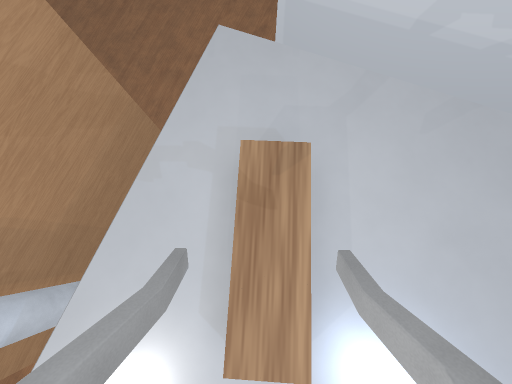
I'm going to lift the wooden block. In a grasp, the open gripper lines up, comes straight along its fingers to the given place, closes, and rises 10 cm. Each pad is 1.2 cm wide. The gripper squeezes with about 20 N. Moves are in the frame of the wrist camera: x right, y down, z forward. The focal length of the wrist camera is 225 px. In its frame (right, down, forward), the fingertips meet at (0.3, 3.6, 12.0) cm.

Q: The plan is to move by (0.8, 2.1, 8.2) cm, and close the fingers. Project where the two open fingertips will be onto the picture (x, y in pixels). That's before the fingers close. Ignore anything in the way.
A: (223, 254) and (312, 255)

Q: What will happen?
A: It's held firmly, and lifts cleanly.

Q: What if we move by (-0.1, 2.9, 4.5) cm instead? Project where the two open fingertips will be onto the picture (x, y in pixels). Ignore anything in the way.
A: (205, 280) and (313, 281)

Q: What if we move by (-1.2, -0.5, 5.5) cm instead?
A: (193, 230) and (295, 231)
